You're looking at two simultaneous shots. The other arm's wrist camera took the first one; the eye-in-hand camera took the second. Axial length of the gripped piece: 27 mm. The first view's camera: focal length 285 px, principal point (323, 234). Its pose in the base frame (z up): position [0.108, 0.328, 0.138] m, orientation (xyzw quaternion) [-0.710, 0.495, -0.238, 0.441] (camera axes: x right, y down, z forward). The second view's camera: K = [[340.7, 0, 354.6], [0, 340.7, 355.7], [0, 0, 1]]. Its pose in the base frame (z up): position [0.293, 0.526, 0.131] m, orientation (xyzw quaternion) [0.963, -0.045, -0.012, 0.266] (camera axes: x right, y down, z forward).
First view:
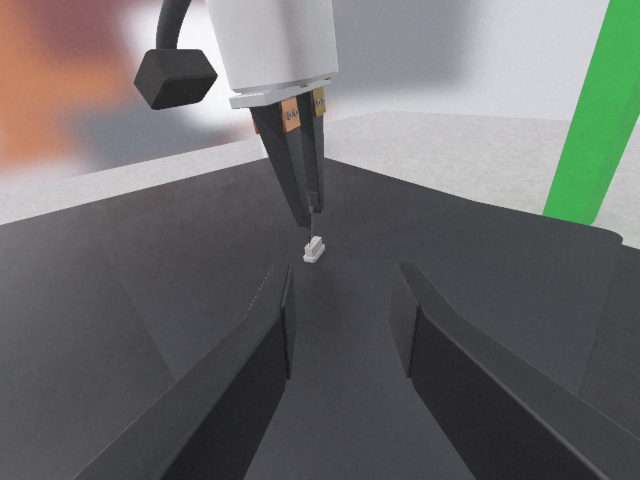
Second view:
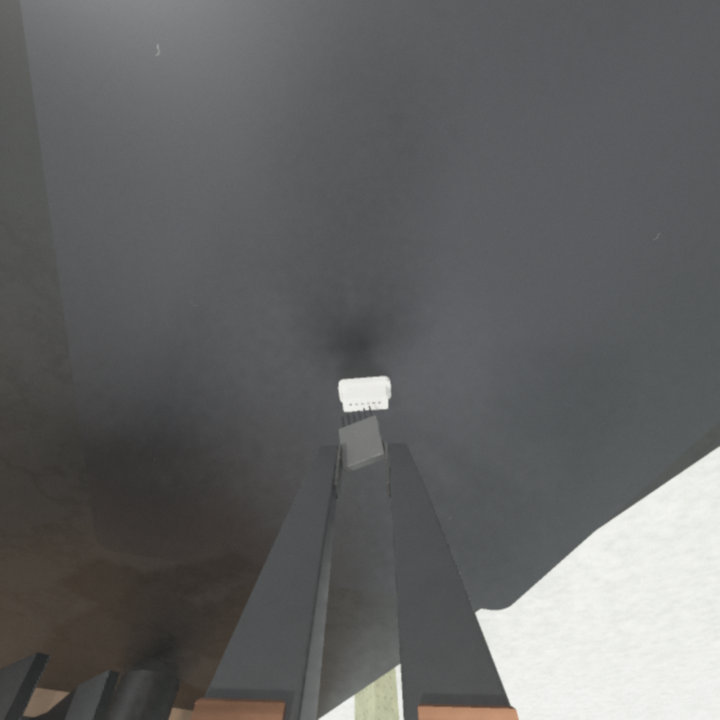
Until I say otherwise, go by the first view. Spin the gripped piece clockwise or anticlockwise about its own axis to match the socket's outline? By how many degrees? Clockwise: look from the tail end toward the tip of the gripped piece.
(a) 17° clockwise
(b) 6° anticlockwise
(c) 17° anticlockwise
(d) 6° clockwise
a
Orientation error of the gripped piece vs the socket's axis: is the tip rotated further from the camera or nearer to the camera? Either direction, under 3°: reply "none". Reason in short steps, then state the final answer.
If it were straight, the gripped piece would be seen about 59° from end-on
It's seen about 63° from end-on
Its tail end leans 63 - 59 = 4° further from the camera, so its tip points nearer to the camera
Final answer: Nearer
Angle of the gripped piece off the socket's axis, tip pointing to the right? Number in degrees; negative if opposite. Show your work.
Tip at (310, 240)
20 mm back along its center line: (310, 218)
If it were straight, that would be at (307, 219)
The difference has a component of 2.9 px to the right
At about 1.25 px/mm, that's 2.9 / 1.25 = 2.3 mm
Its tail end leans asin(2.3 / 20) = 7° that way, so its tip points to the left
Final answer: -7
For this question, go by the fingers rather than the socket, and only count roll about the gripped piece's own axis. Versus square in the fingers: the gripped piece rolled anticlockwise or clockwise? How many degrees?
Anticlockwise, 17°
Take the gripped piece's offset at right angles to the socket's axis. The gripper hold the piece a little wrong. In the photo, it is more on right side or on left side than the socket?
Left side
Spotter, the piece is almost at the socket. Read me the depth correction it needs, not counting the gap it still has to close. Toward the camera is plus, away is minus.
-3.8 mm
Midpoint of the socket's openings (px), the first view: (313, 242)
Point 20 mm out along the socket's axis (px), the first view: (310, 221)
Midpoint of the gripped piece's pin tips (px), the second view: (355, 411)
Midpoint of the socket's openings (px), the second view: (365, 403)
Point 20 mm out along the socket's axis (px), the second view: (366, 436)
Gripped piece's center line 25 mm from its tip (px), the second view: (364, 458)
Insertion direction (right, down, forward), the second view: [0.00, -0.51, 0.86]
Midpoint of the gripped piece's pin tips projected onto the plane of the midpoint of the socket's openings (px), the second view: (355, 405)
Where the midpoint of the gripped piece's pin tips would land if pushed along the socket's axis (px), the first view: (311, 245)
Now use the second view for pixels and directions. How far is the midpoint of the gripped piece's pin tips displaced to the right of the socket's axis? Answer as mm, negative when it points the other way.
-4.2
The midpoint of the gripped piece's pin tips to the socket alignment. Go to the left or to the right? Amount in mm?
Right, 4.2 mm
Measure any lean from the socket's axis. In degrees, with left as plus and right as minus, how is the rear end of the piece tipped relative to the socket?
-7°
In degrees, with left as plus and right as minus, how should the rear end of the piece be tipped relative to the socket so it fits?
+7°
